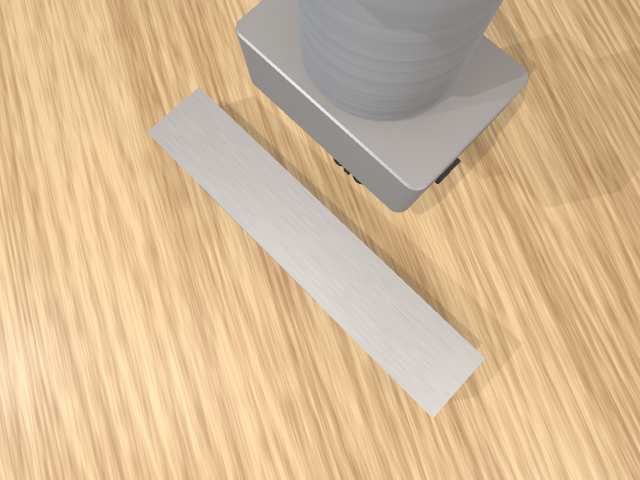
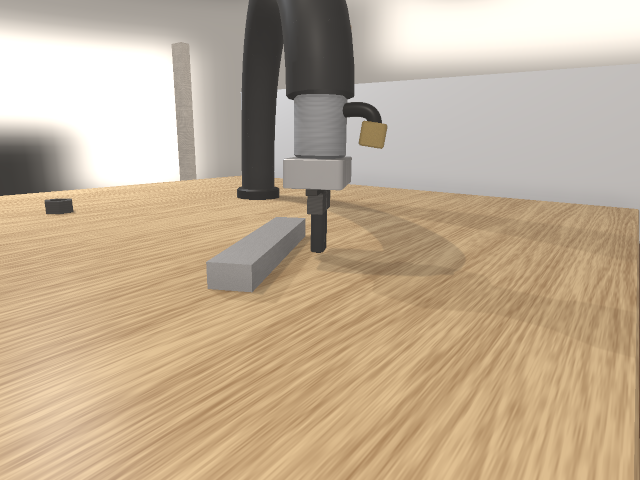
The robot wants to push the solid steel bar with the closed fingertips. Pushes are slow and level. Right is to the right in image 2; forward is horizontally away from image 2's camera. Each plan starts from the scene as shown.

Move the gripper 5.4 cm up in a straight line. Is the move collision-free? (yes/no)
yes

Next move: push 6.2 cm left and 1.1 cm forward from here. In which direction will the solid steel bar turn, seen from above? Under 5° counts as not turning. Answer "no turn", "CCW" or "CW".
CCW

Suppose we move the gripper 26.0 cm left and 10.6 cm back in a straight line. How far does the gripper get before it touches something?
About 3.3 cm
